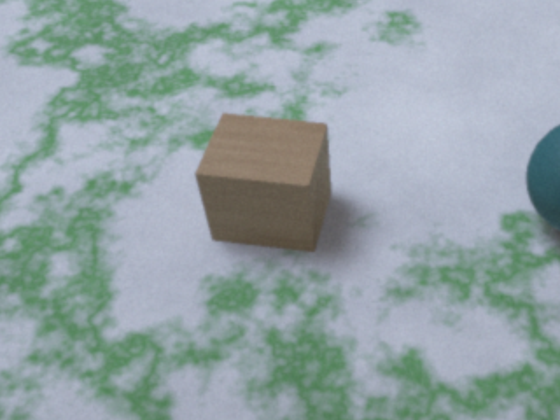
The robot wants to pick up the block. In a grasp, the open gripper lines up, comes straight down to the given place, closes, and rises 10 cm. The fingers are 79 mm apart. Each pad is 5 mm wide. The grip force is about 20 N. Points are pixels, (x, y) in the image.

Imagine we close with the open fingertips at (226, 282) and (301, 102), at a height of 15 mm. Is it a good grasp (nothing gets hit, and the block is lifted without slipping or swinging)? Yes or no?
Yes
